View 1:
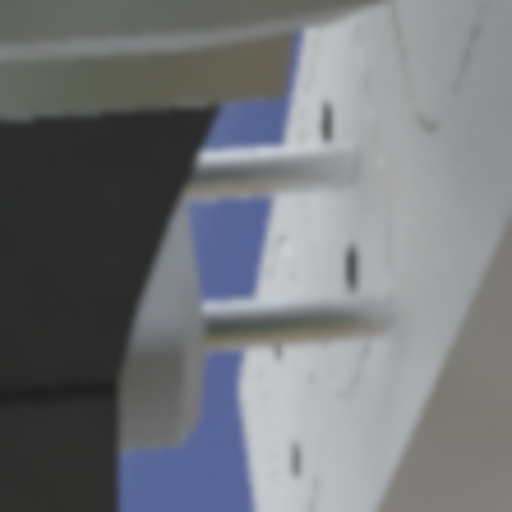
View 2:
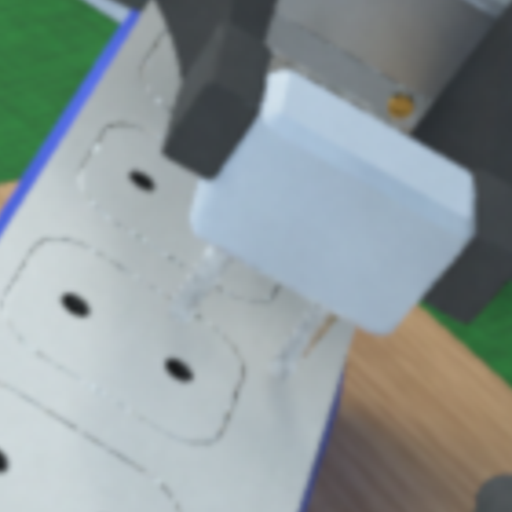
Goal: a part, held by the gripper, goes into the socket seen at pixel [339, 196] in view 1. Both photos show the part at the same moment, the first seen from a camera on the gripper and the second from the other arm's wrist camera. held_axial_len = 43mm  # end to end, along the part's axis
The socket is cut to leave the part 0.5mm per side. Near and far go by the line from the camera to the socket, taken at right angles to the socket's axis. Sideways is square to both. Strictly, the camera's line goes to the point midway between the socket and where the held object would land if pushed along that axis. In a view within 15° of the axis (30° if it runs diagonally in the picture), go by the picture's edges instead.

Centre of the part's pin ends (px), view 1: (371, 237)
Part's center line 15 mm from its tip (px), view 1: (217, 248)
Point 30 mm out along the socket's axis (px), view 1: (65, 215)
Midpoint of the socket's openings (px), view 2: (127, 337)
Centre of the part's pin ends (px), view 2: (228, 342)
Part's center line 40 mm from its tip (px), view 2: (366, 160)
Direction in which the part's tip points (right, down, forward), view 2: [-0.45, 0.61, 0.65]
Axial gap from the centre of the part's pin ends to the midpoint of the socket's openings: 1.2 mm
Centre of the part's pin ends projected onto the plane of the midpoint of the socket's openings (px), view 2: (224, 347)
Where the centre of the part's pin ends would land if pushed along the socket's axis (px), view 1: (383, 236)

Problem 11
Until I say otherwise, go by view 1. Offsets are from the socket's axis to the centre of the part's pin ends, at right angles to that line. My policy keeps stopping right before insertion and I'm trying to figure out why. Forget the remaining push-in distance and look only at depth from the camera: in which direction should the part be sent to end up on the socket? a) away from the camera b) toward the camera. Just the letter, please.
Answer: a

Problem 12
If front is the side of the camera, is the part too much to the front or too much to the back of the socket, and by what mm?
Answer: Too much to the front, 18.7 mm.

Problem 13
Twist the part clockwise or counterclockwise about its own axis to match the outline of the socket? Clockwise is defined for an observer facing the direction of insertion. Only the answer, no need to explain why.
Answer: Clockwise

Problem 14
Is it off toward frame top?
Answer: No
